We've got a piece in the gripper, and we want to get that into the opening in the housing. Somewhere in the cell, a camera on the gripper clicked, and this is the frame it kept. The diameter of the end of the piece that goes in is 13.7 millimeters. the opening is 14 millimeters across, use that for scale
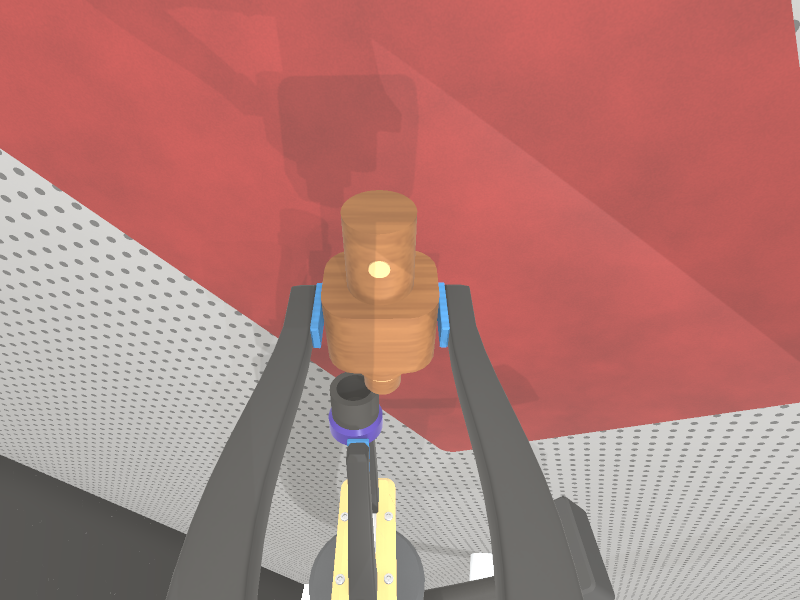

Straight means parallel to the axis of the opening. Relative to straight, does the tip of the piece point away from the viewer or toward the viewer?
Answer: away
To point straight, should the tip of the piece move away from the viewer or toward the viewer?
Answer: toward
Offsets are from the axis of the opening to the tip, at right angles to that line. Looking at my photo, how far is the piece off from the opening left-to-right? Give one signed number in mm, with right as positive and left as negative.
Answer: +11 mm
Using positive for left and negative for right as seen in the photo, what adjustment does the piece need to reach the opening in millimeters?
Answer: +11 mm
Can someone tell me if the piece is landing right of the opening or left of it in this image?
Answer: It's landing right of it.
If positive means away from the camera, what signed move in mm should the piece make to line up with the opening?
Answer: +6 mm
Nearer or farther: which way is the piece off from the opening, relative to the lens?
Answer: Nearer
